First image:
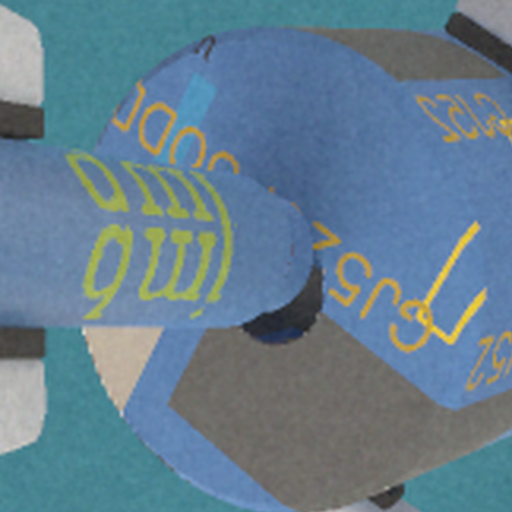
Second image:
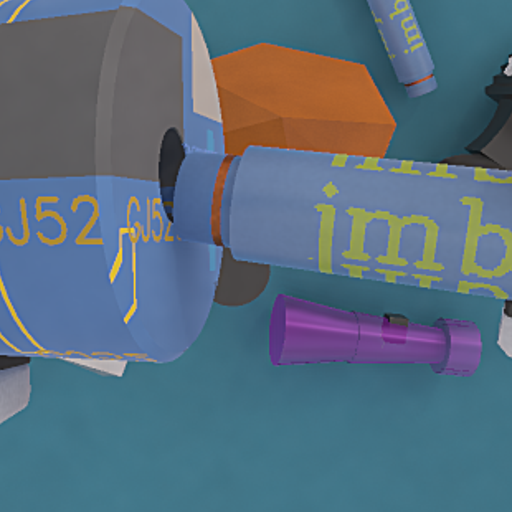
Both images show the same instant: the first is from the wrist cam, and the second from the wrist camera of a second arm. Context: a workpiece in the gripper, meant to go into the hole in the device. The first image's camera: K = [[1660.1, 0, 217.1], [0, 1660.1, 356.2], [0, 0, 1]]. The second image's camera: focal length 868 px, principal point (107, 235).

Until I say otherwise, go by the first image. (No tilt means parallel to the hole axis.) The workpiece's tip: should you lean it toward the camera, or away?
toward
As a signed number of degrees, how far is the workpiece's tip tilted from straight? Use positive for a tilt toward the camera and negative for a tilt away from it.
-4.9°
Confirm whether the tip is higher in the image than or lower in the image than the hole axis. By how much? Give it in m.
0.0031 m higher
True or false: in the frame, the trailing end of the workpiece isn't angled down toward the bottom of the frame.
True
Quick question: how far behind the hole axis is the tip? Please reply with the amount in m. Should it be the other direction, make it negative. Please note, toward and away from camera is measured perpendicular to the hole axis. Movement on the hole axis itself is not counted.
-0.0005
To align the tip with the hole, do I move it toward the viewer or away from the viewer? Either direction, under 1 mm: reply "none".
none
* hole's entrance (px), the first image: (271, 283)
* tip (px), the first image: (263, 253)
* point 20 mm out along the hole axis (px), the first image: (150, 308)
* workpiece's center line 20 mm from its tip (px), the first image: (152, 244)
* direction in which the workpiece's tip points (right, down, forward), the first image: [0.52, -0.02, 0.85]
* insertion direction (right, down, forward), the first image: [0.57, -0.15, 0.81]
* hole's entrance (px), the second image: (174, 175)
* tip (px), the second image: (186, 195)
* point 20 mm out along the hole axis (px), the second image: (333, 169)
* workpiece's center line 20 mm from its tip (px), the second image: (343, 215)
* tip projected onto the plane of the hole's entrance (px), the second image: (179, 196)
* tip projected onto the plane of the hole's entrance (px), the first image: (268, 252)
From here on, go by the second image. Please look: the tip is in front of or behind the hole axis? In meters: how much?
0.0017 m behind
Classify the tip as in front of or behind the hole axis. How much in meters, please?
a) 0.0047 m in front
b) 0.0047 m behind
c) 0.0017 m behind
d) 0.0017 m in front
c
